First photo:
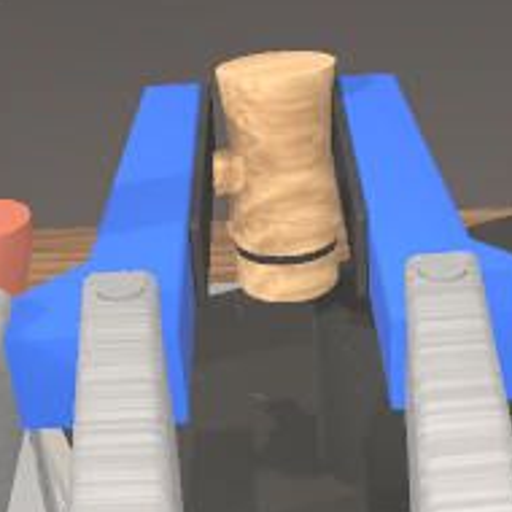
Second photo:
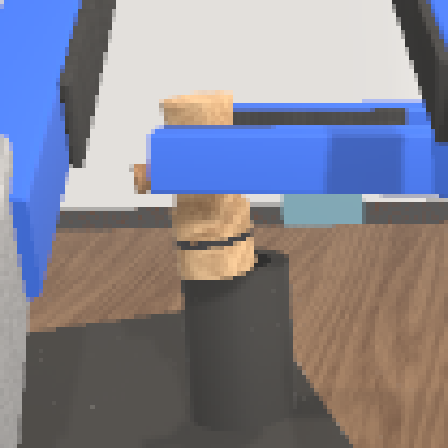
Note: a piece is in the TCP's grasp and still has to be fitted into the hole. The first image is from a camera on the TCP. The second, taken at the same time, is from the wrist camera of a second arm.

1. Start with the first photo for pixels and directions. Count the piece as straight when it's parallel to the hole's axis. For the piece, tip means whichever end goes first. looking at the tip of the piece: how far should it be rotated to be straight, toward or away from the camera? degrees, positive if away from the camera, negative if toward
+3°

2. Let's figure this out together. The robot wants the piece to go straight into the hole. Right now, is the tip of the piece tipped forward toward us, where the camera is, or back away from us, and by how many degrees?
Forward toward us, 3 degrees.

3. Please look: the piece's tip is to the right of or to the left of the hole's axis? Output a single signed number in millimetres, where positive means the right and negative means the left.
-13.6

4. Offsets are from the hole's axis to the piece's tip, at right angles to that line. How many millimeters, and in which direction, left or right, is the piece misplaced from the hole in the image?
13.6 mm, left

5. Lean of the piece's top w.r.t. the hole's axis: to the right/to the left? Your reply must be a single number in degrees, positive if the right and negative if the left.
-1
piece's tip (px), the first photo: (288, 280)
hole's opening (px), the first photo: (383, 289)
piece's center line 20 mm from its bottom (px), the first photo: (280, 149)
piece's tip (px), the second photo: (217, 269)
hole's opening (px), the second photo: (234, 262)
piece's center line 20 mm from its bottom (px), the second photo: (204, 162)
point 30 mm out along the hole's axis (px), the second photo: (224, 110)
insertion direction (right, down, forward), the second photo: [0.06, 1.00, 0.06]
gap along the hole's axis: 2.5 mm
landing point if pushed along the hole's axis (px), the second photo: (218, 282)
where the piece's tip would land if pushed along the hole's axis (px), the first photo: (289, 295)

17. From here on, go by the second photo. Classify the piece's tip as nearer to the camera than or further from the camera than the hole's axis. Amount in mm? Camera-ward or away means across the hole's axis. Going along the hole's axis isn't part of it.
13.2 mm nearer

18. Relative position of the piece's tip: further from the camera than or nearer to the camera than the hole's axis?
nearer
